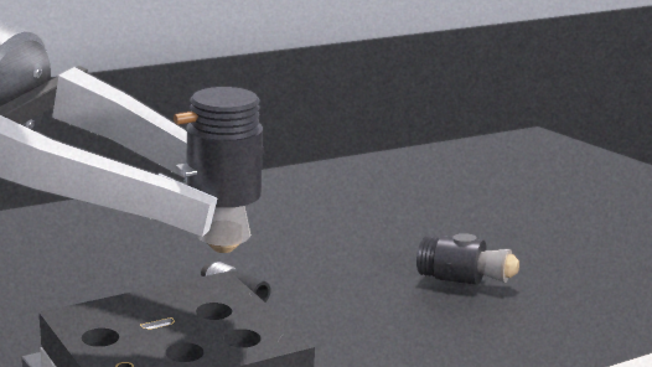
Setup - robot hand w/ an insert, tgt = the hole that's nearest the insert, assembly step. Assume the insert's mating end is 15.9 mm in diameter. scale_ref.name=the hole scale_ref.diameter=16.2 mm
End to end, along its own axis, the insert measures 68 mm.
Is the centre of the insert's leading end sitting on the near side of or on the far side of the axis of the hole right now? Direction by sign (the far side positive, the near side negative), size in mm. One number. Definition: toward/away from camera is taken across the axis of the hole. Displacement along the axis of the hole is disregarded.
-1.8
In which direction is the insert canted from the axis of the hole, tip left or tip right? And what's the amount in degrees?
0°
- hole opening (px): (214, 311)
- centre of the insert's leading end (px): (223, 248)
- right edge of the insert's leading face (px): (233, 248)
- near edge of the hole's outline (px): (213, 319)
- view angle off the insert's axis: 65°
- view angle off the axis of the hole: 62°
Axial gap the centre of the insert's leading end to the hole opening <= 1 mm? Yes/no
no
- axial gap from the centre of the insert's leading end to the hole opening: 31.5 mm
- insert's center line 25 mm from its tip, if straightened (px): (224, 195)
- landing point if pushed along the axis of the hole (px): (222, 313)
